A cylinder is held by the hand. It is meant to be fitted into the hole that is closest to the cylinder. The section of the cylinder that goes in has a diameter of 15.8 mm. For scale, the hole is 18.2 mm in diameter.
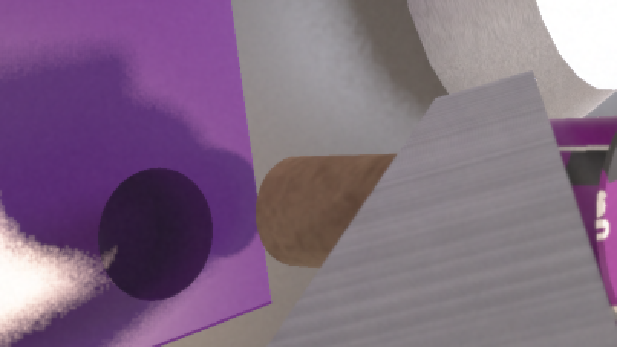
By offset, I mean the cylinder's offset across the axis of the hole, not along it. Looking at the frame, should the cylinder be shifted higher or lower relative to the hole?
Lower
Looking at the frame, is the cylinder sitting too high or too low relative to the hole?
Too high
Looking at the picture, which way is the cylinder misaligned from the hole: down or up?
Up
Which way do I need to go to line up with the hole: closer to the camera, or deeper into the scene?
Closer to the camera.
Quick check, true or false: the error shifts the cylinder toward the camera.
False
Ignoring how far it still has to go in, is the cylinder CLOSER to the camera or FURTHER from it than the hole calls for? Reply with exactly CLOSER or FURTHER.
FURTHER
